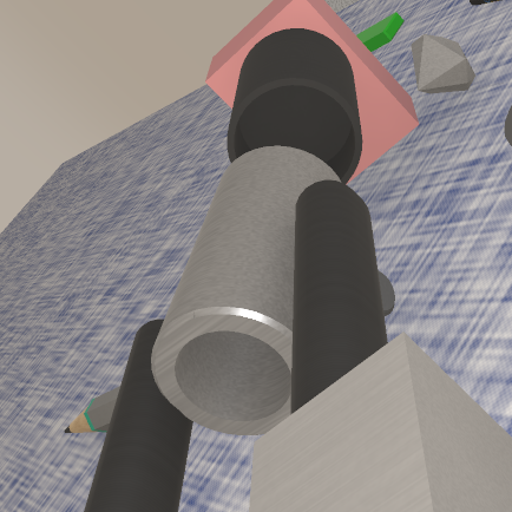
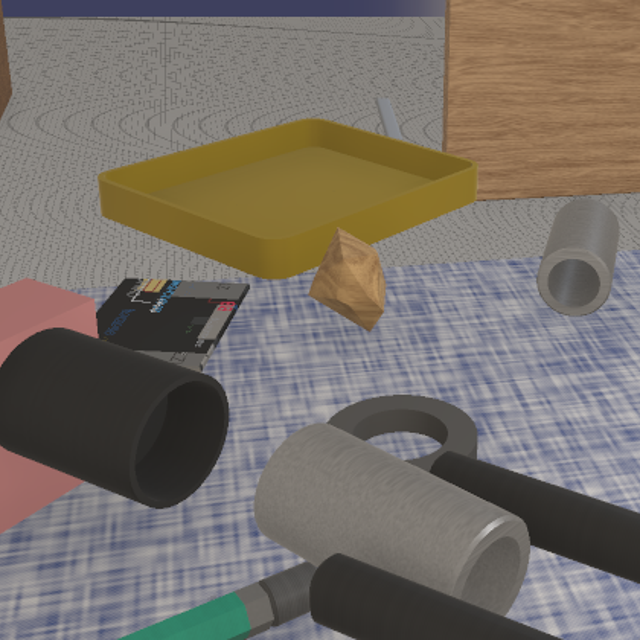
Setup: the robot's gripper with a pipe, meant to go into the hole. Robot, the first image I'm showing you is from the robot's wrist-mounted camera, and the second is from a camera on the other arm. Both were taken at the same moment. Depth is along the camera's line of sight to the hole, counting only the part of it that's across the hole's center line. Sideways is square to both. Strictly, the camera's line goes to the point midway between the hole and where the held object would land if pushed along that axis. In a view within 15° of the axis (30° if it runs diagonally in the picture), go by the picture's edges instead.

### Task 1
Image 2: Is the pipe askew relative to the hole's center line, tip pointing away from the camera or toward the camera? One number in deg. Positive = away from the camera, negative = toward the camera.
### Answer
7

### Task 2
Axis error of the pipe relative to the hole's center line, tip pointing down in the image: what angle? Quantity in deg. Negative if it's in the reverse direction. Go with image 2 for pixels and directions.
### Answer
-6

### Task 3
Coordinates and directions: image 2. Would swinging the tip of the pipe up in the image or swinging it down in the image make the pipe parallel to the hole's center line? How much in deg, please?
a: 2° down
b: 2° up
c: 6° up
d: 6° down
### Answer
d

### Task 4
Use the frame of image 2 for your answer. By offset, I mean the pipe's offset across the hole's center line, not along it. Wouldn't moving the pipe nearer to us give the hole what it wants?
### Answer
No
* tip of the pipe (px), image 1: (282, 205)
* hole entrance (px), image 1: (294, 144)
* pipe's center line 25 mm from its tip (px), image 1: (262, 275)
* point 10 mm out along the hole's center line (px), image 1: (294, 159)
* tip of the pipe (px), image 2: (302, 481)
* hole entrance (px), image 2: (181, 440)
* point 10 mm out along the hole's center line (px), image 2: (215, 453)
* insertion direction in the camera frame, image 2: [-0.90, -0.21, 0.38]
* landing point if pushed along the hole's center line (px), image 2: (177, 436)
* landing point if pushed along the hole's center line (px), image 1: (285, 141)

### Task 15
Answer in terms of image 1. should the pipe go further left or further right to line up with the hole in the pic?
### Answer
further right

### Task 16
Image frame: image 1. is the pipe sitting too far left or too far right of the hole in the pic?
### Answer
too far left

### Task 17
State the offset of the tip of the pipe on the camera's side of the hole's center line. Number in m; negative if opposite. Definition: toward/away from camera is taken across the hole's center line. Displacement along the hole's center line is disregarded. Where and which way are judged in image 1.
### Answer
0.000
